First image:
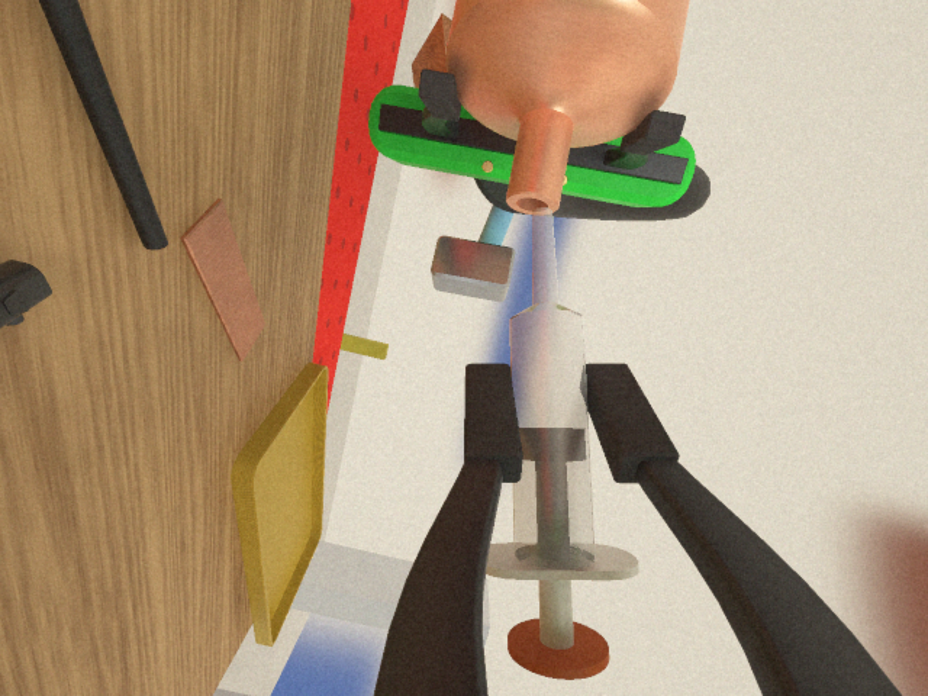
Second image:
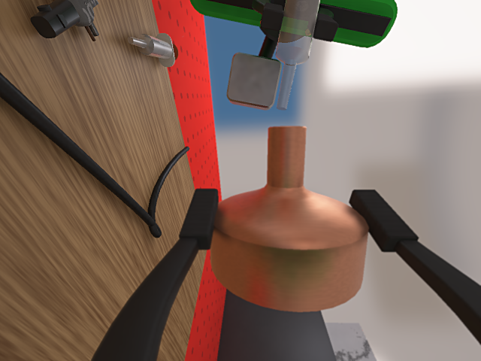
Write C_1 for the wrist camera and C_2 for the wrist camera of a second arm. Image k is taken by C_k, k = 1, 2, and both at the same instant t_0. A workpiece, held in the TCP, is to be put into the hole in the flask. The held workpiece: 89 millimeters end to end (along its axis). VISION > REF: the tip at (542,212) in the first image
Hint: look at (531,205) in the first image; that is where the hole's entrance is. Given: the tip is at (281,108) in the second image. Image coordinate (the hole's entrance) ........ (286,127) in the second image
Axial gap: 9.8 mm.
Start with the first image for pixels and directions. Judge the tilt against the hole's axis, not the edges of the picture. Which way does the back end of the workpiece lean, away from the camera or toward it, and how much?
Toward the camera, 7 degrees.
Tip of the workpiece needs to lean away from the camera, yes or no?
No
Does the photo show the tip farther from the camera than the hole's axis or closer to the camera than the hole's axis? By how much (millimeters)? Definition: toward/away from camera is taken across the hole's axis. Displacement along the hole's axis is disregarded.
closer, 20.4 mm
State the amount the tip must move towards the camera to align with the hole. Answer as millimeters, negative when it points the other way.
-20.4
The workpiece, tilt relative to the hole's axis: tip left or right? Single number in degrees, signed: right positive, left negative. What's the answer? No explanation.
-11
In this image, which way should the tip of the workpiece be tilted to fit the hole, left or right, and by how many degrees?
Right, 11 degrees
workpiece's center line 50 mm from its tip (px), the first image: (549,439)
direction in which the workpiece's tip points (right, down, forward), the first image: [0.00, -0.98, 0.18]
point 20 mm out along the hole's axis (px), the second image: (289,72)
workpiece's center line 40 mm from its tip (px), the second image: (298,23)
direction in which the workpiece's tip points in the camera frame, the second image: [-0.19, 0.98, 0.05]
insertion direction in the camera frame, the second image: [0.00, 0.98, 0.18]
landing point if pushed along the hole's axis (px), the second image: (280,129)
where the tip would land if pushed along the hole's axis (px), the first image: (549,170)
